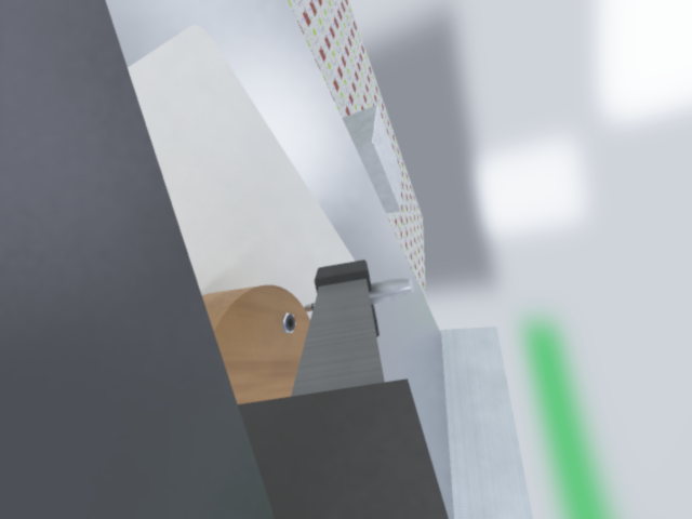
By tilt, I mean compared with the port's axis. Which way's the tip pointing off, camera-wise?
Away from the camera.
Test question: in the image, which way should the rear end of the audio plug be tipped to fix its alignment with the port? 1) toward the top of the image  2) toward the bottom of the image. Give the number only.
2
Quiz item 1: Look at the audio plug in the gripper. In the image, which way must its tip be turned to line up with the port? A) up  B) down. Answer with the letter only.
A
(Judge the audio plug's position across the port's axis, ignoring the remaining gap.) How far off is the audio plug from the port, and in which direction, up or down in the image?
5.9 mm up
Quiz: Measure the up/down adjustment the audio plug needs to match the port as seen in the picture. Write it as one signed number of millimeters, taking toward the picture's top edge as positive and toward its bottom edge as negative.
-5.9 mm
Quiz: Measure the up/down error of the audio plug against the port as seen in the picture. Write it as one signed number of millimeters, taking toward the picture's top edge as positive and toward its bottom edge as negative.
+5.9 mm
